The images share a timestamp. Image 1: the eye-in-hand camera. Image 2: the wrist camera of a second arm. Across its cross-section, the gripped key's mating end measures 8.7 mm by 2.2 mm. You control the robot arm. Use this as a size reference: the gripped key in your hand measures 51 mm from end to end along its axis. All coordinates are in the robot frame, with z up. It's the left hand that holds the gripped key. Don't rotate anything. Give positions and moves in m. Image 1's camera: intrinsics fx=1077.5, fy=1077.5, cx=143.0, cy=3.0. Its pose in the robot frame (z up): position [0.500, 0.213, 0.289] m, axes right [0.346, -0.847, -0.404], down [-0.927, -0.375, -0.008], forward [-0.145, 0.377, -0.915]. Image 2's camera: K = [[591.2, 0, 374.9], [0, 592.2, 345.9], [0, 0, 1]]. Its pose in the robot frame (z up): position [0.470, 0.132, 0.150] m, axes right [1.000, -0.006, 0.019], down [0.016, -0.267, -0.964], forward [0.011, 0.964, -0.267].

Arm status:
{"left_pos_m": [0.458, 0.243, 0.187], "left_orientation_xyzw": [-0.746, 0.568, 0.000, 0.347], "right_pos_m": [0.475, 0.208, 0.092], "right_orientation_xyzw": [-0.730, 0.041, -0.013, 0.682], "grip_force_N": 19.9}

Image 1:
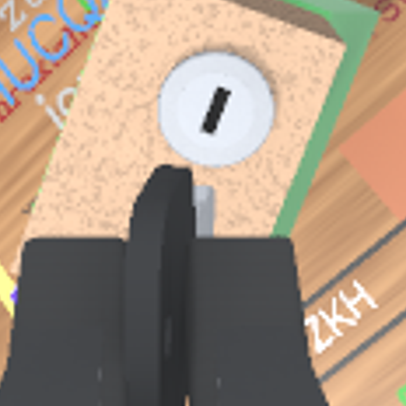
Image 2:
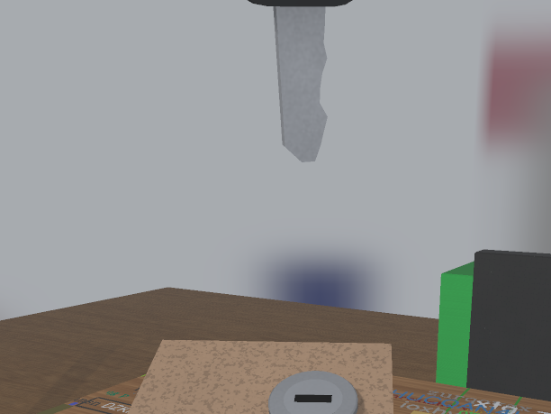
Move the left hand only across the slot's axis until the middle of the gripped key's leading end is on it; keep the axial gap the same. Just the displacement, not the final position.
[-0.001, -0.002, -0.001]
